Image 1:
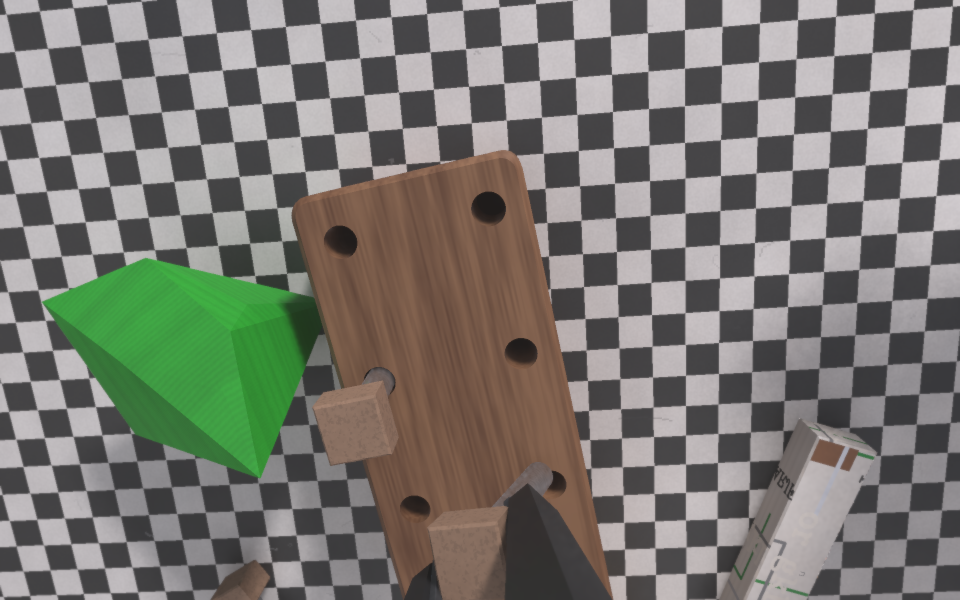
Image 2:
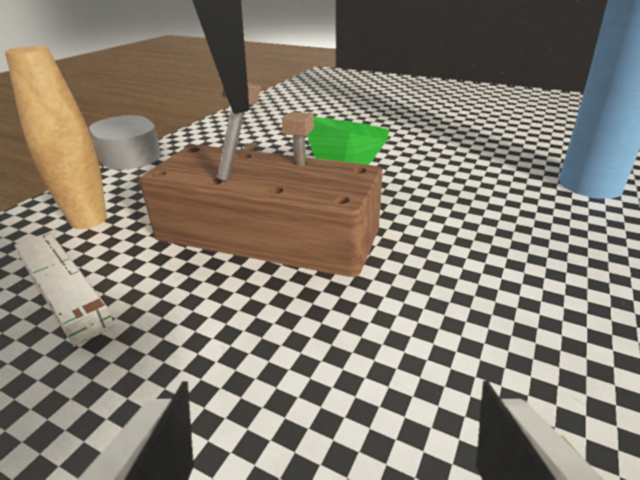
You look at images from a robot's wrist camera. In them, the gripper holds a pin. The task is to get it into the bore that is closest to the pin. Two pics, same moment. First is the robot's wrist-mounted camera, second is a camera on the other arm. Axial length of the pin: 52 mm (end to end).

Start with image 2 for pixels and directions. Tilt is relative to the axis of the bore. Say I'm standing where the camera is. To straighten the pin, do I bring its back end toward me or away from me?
Toward
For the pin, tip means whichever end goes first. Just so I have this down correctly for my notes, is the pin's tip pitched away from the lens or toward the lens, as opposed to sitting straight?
Toward
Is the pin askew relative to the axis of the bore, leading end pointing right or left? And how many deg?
Left, 19°
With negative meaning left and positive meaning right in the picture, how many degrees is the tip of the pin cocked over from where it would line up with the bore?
-19°
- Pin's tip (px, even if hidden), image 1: (540, 474)
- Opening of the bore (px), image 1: (550, 484)
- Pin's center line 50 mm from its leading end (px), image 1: (471, 559)
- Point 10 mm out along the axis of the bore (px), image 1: (553, 506)
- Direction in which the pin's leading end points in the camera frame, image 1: [0.33, -0.03, 0.94]
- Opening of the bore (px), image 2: (215, 181)
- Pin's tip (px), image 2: (222, 179)
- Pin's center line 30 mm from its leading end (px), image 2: (234, 125)
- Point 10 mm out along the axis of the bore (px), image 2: (212, 164)
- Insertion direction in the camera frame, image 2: [0.02, 0.83, 0.55]
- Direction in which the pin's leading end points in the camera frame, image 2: [-0.29, 0.87, 0.40]
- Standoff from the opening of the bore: 0.9 mm
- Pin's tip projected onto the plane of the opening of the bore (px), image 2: (223, 181)
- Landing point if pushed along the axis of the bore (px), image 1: (540, 472)
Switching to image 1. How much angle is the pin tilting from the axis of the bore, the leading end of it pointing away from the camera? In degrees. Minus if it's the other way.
13
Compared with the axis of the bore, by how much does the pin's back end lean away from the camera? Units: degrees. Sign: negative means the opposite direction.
-13
